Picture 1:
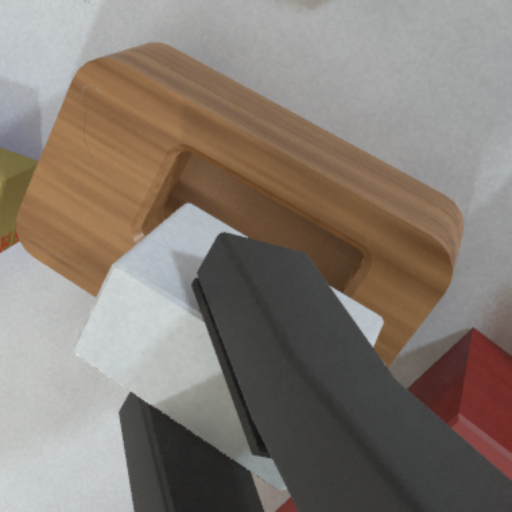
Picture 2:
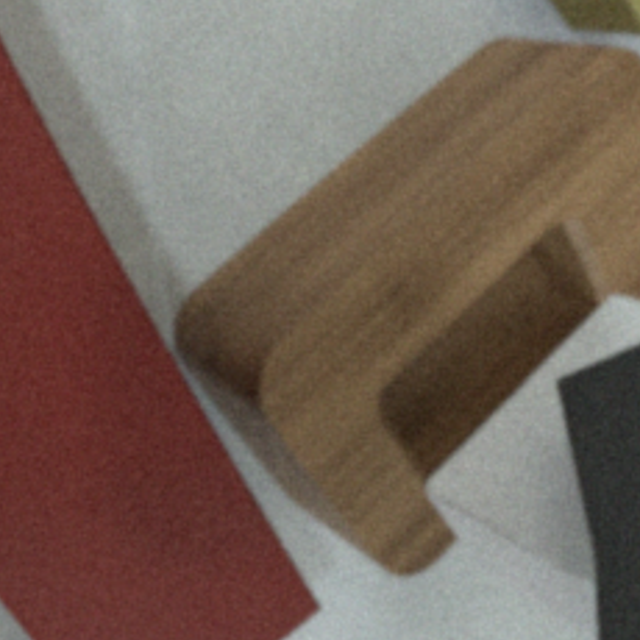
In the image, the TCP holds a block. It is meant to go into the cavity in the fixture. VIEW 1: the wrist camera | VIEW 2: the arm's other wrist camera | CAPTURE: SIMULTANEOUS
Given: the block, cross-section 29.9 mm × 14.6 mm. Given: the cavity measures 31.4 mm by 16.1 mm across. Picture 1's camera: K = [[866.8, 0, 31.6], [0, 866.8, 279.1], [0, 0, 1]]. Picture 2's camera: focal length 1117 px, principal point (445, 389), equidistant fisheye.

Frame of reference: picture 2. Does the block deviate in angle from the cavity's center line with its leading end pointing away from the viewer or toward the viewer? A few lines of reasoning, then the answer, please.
If it were straight, the block would be seen about 48° from end-on
It's seen about 45° from end-on
Its tail end leans 48 - 45 = 3° toward the viewer, so its leading end points away from the viewer
Final answer: Away
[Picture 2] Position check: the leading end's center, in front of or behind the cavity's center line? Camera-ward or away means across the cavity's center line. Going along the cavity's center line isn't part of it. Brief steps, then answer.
Picture 2: leading end at (548, 431), cavity at (506, 356)
Picture 1: leading end at (257, 298), cavity at (243, 245)
Let g be the gap along the axis, d the offset away from picture 2's camera, and s the offset downward in picture 2
s ≈ 5.7 mm
In picture 2 it looks 7.2 mm out along the axis: 0.7 g + 0.72 d - 0.02 s = 7.2
In picture 1 it looks 4.1 mm out along the axis: 0.4 g - 0.71 d - 0.58 s = 4.1
Solving: g = 13.4 mm, d = -2.9 mm
Final answer: In front
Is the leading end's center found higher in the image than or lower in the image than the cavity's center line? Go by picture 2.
Lower
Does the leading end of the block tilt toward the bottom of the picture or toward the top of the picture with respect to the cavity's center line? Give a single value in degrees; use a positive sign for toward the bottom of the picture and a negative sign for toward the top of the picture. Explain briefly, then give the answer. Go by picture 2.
Leading end at (548, 431)
10 mm back along its center line: (613, 460)
If it were straight, that would be at (614, 463)
The difference has a component of 2.0 px toward the top of the picture
At about 10.03 px/mm, that's 2.0 / 10.03 = 0.2 mm
Its tail end leans asin(0.2 / 10) = 1° that way, so its leading end points toward the bottom of the picture
Final answer: 1
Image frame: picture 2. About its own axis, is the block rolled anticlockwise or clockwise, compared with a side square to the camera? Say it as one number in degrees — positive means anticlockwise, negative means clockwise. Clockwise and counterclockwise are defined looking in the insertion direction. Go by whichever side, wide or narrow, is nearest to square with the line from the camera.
-27
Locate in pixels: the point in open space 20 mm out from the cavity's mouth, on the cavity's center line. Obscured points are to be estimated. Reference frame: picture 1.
(201, 290)
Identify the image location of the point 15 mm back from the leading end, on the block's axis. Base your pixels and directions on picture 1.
(222, 345)
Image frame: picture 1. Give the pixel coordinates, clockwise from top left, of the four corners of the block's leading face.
(188, 203), (381, 319), (326, 392), (148, 280)
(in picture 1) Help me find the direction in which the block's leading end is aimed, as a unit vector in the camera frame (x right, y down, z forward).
[0.49, -0.36, 0.79]
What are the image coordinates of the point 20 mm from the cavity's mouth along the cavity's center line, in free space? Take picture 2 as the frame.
(629, 408)
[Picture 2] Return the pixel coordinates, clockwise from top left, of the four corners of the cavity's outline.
(380, 400), (569, 219), (613, 318), (442, 493)
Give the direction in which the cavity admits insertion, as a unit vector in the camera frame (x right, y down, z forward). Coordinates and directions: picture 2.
[-0.60, -0.29, 0.74]
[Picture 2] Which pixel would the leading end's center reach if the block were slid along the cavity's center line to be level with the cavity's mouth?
(469, 394)
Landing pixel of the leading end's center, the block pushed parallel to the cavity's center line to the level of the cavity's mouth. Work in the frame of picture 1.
(281, 266)
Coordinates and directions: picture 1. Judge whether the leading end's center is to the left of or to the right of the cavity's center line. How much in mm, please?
5.9 mm right
